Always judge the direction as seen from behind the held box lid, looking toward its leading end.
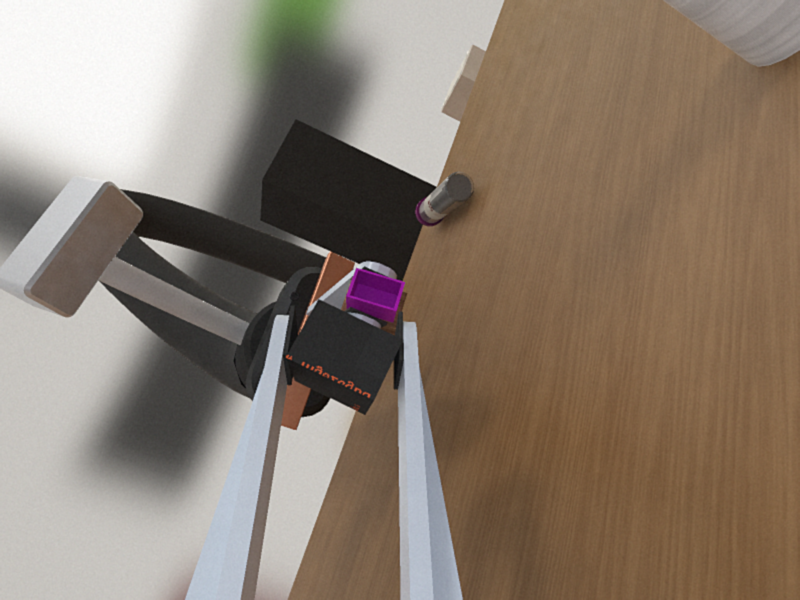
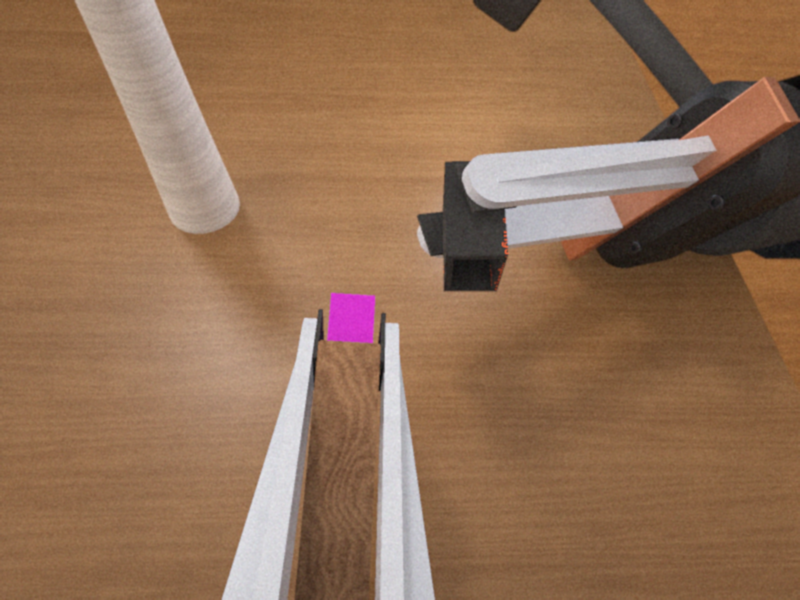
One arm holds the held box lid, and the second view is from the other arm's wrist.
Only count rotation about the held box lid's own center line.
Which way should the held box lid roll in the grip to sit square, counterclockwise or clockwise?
Counterclockwise
